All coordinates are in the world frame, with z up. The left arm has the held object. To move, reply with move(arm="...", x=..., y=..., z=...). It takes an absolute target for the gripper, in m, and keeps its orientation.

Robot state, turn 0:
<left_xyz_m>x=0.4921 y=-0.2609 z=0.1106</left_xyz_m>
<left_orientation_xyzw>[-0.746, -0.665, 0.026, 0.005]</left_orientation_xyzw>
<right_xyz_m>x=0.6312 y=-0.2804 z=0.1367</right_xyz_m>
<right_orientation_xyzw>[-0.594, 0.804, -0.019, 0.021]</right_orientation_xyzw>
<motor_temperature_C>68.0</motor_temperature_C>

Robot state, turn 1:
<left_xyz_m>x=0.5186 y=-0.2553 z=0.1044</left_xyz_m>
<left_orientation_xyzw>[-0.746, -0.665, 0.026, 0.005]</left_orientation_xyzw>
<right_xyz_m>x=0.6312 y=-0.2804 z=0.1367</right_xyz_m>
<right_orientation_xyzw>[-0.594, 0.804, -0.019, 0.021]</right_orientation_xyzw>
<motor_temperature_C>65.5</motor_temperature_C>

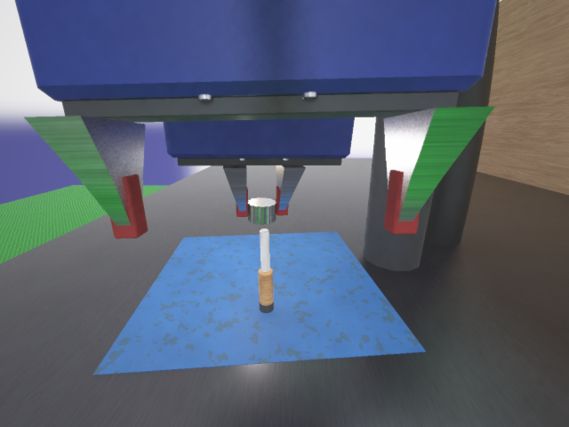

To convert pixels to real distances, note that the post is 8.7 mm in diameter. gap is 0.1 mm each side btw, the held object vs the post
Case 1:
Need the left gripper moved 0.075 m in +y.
move(arm="left", x=0.5186, y=-0.1803, z=0.1044)
